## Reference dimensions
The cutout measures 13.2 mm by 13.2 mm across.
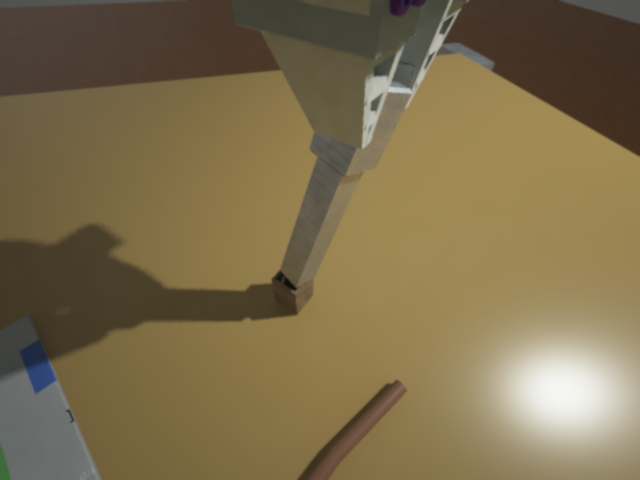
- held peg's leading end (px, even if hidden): [297, 274]
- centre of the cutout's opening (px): [292, 276]
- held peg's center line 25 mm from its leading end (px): [310, 239]
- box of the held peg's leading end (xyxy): [281, 262, 312, 287]
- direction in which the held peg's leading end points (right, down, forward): [-0.30, 0.71, 0.64]
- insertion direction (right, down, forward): [-0.02, 0.64, 0.77]
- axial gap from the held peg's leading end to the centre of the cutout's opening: 4 mm
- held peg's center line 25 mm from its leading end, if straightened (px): [295, 243]
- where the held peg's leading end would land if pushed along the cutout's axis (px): [297, 278]
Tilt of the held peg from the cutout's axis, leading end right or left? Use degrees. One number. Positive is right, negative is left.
-17
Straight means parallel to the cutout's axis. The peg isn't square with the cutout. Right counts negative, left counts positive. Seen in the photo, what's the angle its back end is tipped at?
-17°
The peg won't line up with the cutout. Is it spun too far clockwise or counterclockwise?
It's spun 13° too far clockwise.
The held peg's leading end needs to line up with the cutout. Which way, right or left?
left
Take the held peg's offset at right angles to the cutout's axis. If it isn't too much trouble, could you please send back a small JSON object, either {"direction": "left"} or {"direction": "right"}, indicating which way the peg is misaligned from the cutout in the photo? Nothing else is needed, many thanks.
{"direction": "right"}
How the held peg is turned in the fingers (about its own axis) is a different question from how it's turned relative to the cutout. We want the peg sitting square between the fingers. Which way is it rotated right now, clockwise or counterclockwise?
Right now it's rotated clockwise, by 14°.
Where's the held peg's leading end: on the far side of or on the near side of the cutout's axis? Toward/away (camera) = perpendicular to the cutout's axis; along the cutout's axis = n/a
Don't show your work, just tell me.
near side
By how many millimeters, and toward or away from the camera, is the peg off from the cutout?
2 mm toward the camera.
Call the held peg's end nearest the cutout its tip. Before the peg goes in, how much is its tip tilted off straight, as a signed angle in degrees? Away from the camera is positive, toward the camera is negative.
-6°
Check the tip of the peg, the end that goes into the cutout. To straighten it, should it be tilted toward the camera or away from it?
Away from it
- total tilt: 18°
